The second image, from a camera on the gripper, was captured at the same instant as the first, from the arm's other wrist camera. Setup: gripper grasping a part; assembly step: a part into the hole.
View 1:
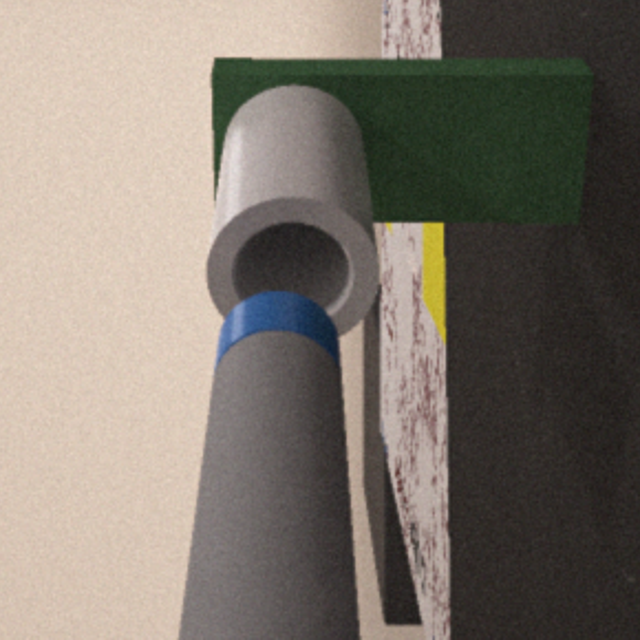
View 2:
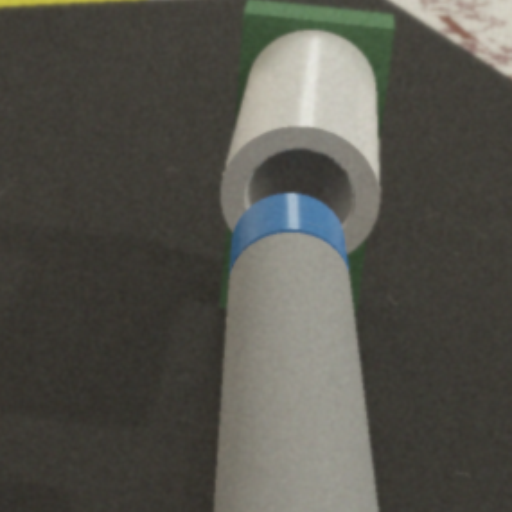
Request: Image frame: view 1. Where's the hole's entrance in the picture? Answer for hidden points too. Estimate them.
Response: (292, 275)

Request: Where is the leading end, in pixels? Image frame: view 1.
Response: (278, 342)

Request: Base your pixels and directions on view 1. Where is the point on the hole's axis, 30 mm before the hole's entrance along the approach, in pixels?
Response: (291, 400)

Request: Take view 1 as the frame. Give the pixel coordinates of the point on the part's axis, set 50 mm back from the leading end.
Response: (270, 609)

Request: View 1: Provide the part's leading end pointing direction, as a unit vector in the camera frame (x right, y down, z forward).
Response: [0.02, -0.28, 0.96]

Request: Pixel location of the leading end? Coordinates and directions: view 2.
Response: (288, 239)

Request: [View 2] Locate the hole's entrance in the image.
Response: (300, 198)

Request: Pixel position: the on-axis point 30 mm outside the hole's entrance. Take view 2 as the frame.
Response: (288, 306)

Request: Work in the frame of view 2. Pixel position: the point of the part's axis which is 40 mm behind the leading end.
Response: (293, 430)

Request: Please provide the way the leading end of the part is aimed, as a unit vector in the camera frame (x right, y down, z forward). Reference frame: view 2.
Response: [-0.05, -0.34, 0.94]

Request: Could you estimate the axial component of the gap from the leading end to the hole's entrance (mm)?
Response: 16 mm

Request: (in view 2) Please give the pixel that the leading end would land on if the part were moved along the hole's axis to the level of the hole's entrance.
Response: (294, 187)

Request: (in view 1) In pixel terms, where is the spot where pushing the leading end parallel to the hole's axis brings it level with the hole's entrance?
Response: (280, 281)

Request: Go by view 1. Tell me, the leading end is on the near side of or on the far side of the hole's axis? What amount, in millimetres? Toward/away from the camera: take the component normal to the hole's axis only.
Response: Far side, 1 mm

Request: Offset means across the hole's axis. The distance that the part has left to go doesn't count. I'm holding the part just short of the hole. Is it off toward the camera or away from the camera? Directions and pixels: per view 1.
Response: It's off away from the camera.

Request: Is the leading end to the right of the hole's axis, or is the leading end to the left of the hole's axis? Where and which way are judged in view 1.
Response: Left

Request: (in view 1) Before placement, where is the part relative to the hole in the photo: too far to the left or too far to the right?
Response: It's too far to the left.

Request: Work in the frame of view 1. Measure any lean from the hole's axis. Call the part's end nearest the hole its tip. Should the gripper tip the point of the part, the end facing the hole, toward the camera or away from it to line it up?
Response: Toward the camera
